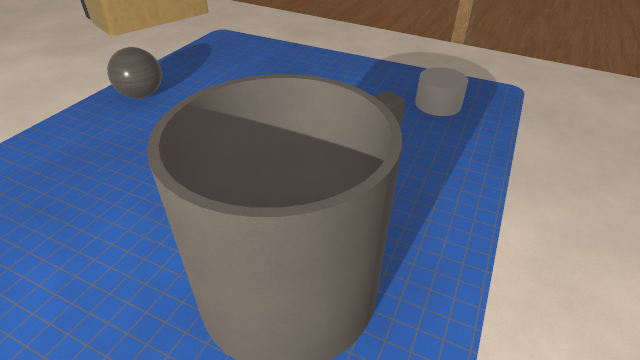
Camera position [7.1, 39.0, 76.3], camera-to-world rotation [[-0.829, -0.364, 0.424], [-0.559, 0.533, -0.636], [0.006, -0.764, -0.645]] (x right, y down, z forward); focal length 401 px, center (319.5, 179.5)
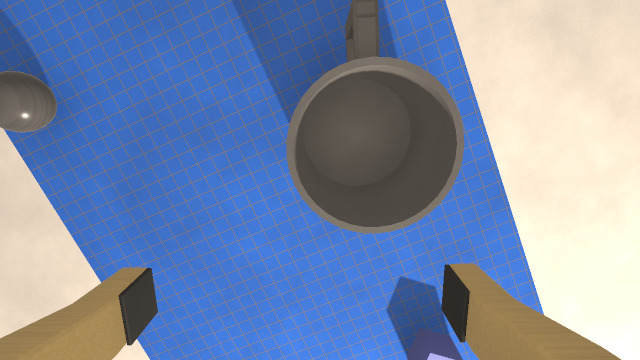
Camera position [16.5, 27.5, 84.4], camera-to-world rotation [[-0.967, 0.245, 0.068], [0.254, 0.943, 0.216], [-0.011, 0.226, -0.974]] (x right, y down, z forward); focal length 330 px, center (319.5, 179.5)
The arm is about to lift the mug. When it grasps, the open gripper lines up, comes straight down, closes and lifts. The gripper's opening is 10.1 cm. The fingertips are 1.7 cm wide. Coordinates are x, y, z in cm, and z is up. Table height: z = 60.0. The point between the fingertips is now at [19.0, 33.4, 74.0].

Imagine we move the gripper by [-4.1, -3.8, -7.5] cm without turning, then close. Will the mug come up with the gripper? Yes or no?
Yes

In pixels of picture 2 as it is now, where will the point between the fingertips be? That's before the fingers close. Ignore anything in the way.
[363, 133]

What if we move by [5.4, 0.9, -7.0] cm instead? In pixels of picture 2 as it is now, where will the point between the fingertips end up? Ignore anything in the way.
[220, 256]

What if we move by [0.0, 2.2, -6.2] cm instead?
[317, 261]

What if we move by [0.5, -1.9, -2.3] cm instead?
[277, 219]

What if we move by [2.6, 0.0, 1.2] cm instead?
[216, 327]
